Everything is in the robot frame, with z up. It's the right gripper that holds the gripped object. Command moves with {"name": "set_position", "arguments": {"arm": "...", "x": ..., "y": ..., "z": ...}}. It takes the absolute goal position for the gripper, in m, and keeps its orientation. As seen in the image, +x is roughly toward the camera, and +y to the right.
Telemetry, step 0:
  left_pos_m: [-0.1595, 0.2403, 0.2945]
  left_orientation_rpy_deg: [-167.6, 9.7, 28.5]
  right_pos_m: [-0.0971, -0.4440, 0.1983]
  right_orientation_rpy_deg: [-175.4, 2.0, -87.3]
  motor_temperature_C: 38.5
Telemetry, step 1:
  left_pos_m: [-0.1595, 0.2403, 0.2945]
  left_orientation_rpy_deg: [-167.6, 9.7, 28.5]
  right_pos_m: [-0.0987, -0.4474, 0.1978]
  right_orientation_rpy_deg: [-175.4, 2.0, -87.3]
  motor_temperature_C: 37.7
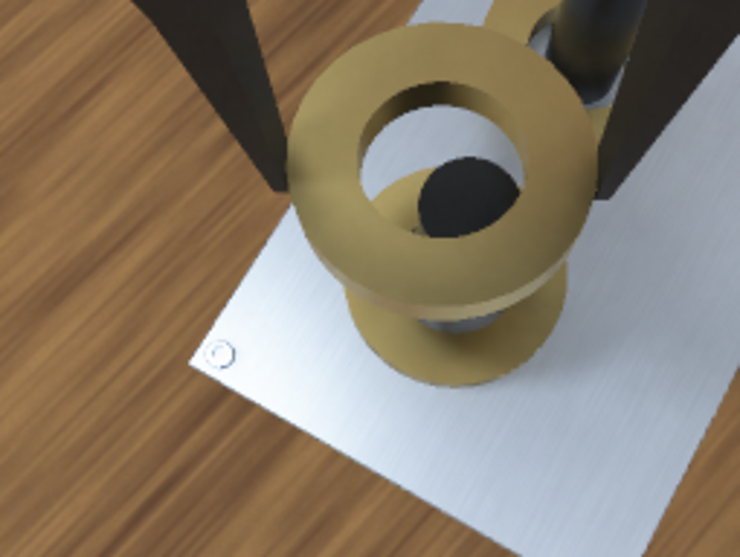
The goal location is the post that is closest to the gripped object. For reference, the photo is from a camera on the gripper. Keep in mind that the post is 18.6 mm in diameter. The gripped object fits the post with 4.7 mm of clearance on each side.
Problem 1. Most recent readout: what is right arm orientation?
[-175.4, 2.0, -87.3]
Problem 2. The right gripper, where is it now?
[-0.0987, -0.4474, 0.1978]
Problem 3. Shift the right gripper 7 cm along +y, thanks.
{"name": "set_position", "arguments": {"arm": "right", "x": -0.0987, "y": -0.3774, "z": 0.1978}}
